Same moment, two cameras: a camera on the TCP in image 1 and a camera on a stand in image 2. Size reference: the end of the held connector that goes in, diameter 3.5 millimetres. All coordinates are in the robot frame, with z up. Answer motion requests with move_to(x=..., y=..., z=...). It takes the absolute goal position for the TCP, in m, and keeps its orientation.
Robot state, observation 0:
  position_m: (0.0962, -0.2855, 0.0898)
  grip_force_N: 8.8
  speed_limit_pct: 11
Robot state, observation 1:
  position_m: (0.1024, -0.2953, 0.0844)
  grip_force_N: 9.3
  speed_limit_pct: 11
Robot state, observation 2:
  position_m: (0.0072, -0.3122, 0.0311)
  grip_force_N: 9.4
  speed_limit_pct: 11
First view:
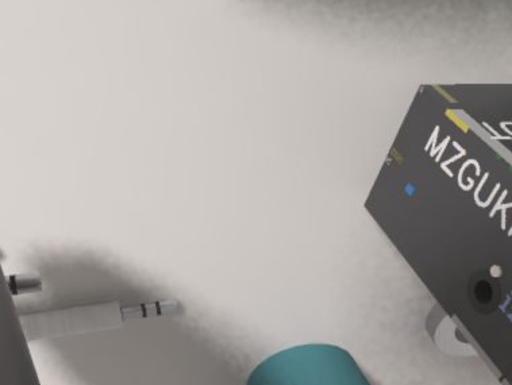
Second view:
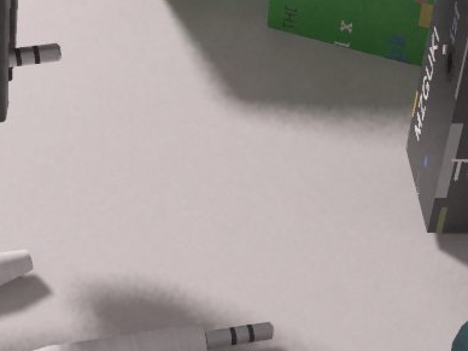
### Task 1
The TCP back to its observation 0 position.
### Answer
move_to(x=0.0962, y=-0.2855, z=0.0898)

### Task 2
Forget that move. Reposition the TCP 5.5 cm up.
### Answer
move_to(x=0.0072, y=-0.3122, z=0.0861)
